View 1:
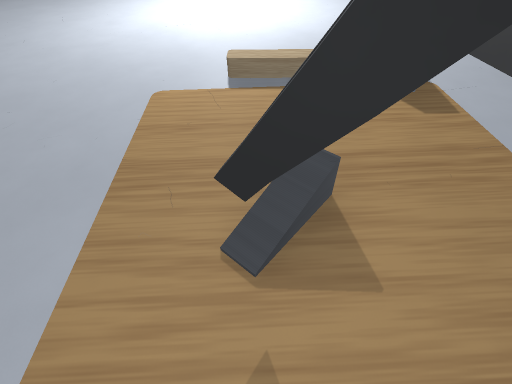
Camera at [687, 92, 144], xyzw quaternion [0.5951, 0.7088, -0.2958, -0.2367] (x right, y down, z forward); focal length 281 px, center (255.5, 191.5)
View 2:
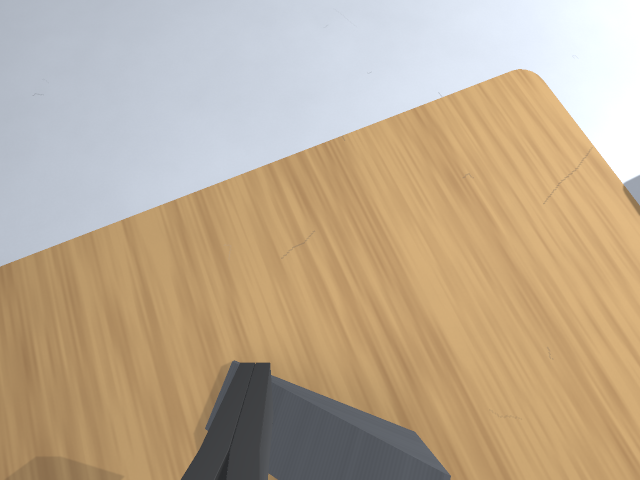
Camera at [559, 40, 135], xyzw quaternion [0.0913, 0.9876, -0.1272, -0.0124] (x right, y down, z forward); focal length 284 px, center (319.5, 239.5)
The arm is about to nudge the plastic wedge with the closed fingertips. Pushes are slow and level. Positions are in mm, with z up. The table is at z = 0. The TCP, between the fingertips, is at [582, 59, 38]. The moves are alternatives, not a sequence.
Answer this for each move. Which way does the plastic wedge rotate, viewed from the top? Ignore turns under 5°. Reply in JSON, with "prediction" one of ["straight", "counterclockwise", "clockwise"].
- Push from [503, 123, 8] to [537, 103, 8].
{"prediction": "straight"}
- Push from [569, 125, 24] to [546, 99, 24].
{"prediction": "counterclockwise"}
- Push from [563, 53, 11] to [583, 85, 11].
{"prediction": "counterclockwise"}
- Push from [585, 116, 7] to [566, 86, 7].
{"prediction": "clockwise"}
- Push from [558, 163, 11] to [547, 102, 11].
{"prediction": "counterclockwise"}
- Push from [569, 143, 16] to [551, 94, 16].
{"prediction": "counterclockwise"}
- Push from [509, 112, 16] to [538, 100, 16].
{"prediction": "straight"}
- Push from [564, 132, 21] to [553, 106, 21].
{"prediction": "counterclockwise"}
